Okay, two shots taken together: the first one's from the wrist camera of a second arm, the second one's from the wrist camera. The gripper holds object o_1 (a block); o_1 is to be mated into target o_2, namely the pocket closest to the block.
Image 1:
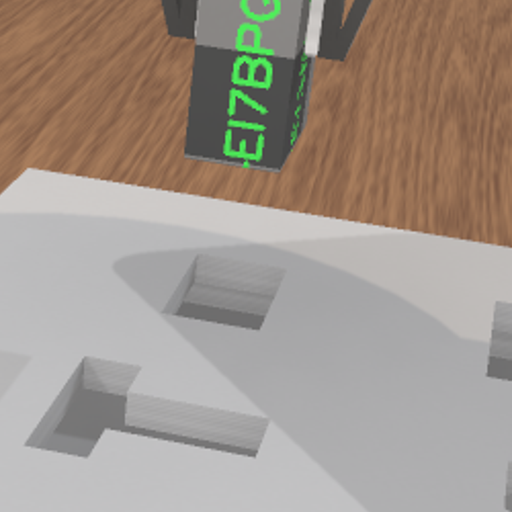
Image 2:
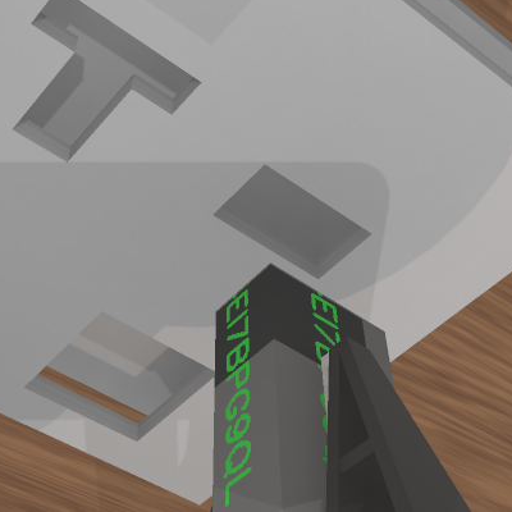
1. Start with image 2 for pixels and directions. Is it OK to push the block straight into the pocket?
Yes. It's lined up and straight, so guide it straight in.
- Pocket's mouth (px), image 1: [226, 290]
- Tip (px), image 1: [247, 141]
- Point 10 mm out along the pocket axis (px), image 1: [235, 218]
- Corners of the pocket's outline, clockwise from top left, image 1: [197, 253], [287, 269], [259, 330], [161, 312]
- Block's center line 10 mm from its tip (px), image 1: [256, 62]
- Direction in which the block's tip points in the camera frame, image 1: [-0.08, 0.87, 0.48]
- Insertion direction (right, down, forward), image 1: [-0.08, 0.87, 0.48]
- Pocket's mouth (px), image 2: [292, 224]
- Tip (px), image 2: [301, 320]
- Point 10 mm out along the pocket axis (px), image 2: [296, 268]
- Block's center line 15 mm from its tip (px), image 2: [307, 406]
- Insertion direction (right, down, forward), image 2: [0.00, -0.61, 0.79]
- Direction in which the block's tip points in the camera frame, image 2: [0.00, -0.61, 0.80]
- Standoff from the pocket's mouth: 0.020 m
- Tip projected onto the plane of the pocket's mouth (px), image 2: [293, 226]
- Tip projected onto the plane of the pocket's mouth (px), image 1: [229, 289]
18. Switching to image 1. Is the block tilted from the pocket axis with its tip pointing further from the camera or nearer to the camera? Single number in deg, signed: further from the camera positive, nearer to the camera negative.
0
